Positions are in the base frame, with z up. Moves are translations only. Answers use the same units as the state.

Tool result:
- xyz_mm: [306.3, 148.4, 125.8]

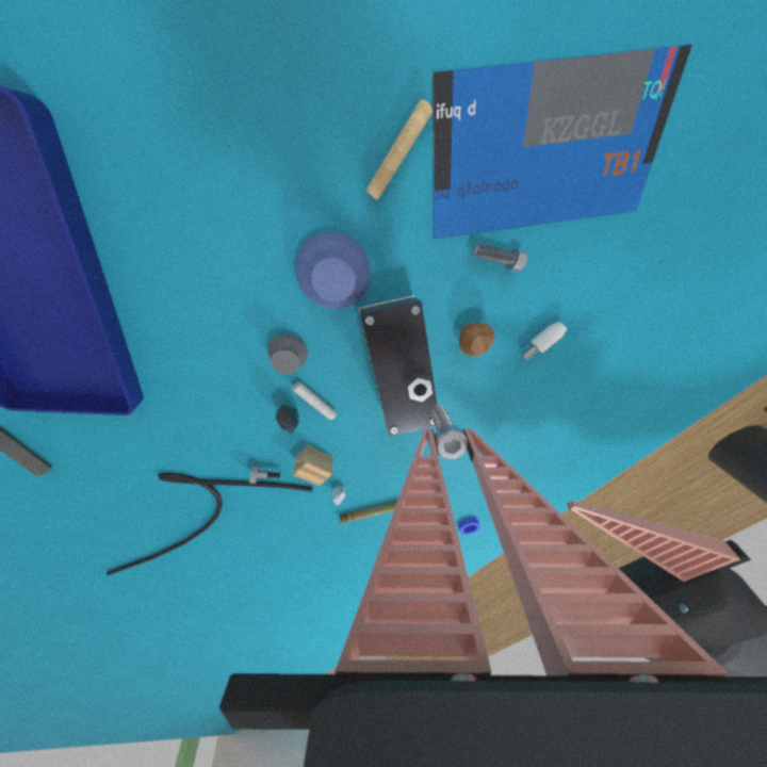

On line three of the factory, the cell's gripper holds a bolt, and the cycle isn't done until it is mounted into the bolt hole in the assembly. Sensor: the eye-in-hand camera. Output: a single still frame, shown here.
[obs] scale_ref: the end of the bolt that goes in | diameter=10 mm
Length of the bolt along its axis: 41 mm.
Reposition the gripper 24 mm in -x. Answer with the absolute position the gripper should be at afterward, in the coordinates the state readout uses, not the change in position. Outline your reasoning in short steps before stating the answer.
Now at [306.3, 148.4, 125.8]
Move by [-24.0, 0.0, 0.0]
x: 306.3 - 24.0 = 282.3
y: 148.4 + 0.0 = 148.4
z: 125.8 + 0.0 = 125.8
Answer: [282.3, 148.4, 125.8]
